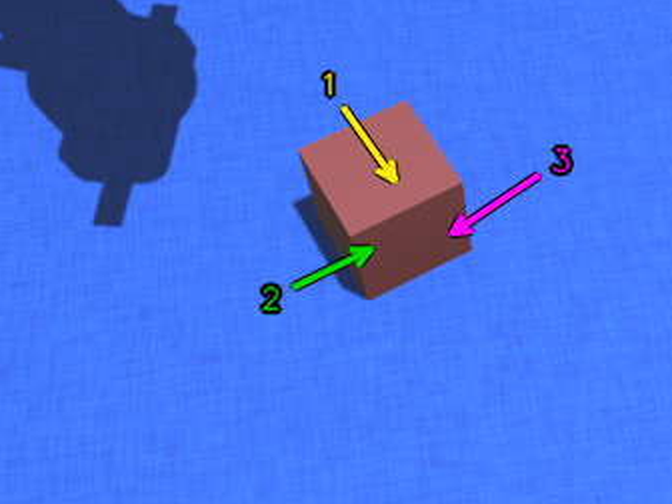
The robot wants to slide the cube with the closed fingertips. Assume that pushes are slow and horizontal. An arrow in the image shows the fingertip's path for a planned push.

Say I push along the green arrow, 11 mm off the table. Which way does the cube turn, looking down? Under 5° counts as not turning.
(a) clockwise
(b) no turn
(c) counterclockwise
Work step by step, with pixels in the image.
The push goes from [295, 286] to [369, 250].
In the image, it goes mostly right.
The center of mass is at [387, 201]. Projected to the push's height, it's at [391, 219].
The push's line passes below the center of mass.
Pushing right, below the center of mass, turns it counterclockwise.
Answer: c
